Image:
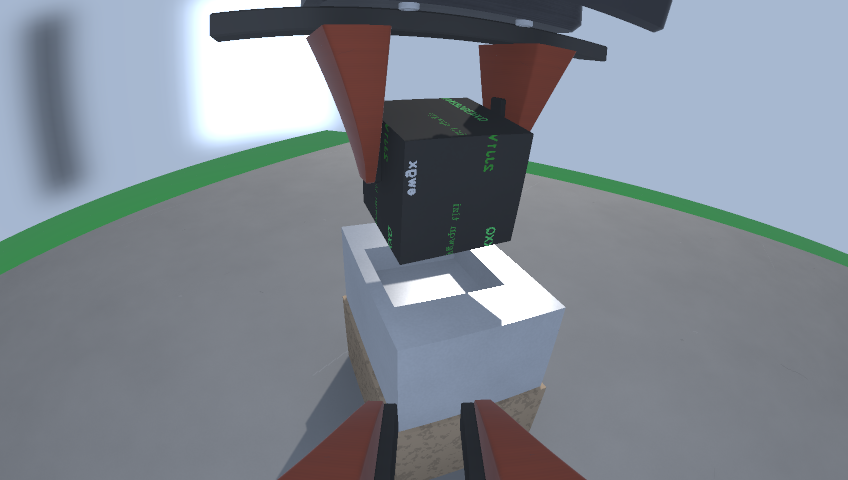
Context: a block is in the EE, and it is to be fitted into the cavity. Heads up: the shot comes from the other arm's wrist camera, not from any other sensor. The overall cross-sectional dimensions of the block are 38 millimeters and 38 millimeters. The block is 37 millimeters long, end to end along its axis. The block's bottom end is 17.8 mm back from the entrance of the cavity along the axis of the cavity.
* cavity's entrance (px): x=430, y=266
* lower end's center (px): x=433, y=220
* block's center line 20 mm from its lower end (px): x=438, y=165
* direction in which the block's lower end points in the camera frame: [-0.07, 0.81, 0.58]
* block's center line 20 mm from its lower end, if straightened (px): x=436, y=162

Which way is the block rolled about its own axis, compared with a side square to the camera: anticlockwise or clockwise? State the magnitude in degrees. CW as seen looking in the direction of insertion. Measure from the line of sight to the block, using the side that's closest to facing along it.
27 deg anticlockwise

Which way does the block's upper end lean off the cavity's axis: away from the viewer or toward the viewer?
toward

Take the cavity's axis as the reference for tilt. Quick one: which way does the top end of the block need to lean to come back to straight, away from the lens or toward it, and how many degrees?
Away from the lens, 9°

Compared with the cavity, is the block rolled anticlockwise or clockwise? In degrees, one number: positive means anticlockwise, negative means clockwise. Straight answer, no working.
+3

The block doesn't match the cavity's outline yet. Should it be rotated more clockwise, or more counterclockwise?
It should be rotated more clockwise.
